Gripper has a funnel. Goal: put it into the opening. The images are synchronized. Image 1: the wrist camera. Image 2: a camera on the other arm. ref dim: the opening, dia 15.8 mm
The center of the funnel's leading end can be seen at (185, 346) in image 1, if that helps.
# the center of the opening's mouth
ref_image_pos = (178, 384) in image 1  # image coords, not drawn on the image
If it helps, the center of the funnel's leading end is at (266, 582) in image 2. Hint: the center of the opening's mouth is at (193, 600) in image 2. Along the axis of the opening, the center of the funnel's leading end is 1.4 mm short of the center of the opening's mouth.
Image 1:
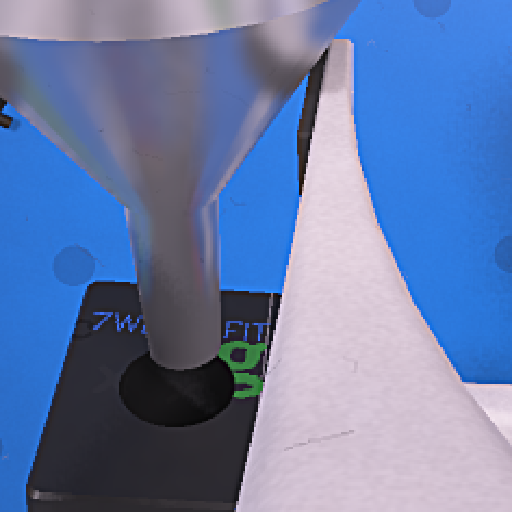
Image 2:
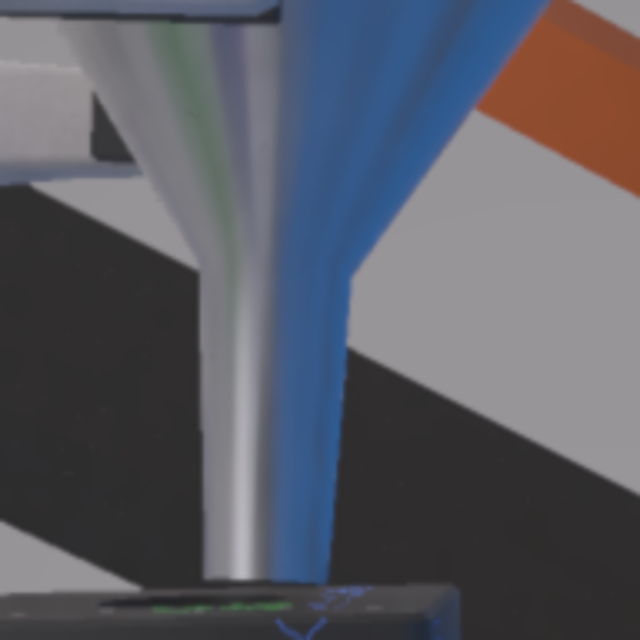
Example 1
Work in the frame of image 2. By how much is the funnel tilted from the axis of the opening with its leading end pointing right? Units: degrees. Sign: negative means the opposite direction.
-5

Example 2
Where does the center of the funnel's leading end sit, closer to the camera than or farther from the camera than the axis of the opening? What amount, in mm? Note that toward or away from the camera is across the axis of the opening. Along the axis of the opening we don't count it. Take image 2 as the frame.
Closer, 1 mm

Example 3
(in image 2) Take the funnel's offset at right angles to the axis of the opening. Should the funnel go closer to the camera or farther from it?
Farther

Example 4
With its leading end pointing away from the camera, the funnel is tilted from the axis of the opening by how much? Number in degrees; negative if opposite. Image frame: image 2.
-5
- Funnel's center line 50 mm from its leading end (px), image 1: (154, 24)
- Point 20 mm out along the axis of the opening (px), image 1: (181, 271)
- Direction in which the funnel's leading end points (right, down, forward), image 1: [-0.01, 0.89, 0.46]
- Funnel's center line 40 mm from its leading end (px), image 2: (281, 90)
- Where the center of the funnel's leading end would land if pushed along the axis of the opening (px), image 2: (267, 599)
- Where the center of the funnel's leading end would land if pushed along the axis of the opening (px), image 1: (185, 353)

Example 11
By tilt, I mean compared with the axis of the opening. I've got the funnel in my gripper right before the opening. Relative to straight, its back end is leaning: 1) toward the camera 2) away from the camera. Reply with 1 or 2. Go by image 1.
2
